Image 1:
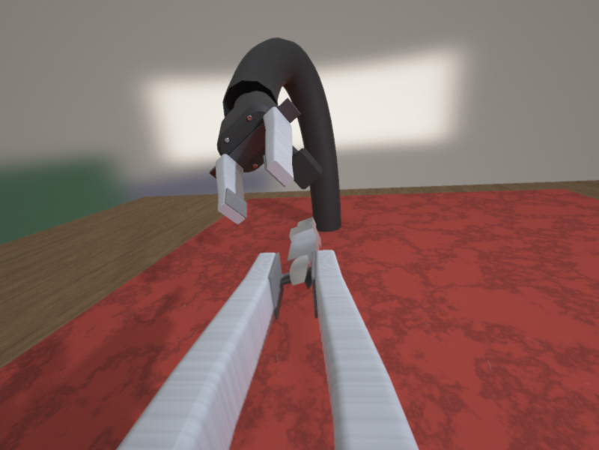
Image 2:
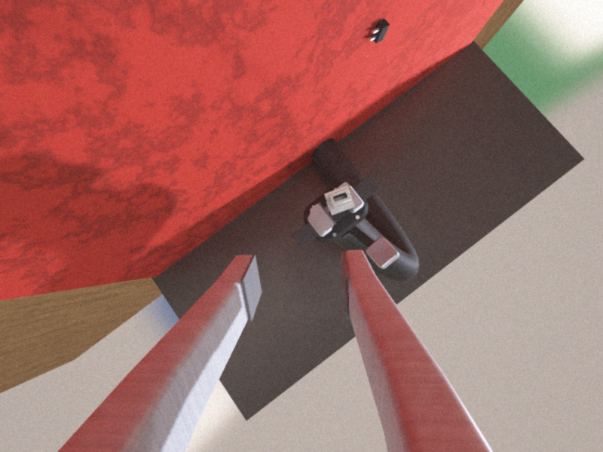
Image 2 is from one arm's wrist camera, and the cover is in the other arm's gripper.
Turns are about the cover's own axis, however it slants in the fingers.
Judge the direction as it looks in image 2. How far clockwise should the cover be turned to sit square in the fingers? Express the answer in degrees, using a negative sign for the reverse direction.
-18
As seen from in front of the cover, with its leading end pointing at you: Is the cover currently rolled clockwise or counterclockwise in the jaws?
Clockwise
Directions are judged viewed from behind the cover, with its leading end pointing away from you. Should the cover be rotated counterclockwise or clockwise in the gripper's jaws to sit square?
Clockwise
